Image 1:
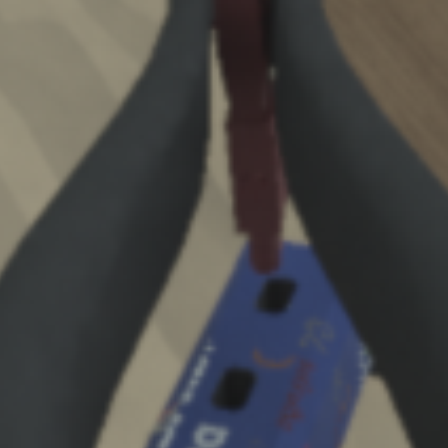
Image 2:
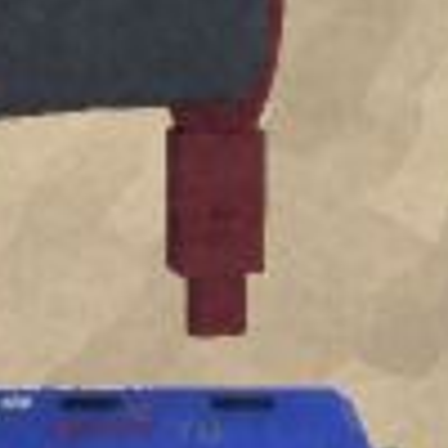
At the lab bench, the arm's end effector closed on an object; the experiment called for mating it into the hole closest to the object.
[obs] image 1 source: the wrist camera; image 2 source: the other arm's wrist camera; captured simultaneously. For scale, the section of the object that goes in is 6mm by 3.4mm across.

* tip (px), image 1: (266, 257)
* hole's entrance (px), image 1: (276, 294)
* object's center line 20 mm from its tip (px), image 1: (253, 109)
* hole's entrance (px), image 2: (242, 403)
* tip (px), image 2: (215, 332)
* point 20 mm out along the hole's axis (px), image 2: (247, 215)
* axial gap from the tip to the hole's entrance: 8 mm
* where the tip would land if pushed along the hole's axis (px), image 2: (214, 403)
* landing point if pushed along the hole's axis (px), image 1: (268, 311)
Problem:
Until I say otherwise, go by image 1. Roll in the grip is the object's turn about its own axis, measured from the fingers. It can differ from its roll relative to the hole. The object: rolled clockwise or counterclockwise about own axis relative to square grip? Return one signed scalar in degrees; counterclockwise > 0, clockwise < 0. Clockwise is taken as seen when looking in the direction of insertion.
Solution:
-7.1
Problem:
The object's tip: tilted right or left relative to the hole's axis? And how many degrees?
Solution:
3.1 degrees right
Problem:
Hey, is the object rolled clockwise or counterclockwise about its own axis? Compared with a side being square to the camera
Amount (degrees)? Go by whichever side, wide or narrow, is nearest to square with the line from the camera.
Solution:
Hard to tell from this view: probably between 33.0 degrees clockwise and 3.0 degrees clockwise. A closer look or another angle would help.
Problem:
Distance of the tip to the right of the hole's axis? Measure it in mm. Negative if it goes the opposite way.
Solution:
-1
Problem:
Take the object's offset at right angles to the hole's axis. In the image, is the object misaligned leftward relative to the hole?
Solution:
Yes
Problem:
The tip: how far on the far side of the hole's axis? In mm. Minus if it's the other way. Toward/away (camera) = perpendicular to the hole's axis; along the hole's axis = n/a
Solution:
-3
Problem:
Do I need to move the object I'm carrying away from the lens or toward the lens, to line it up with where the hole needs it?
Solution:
I need to move it away from the lens.
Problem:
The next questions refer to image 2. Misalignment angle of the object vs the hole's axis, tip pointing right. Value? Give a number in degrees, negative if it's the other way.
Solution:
1.0
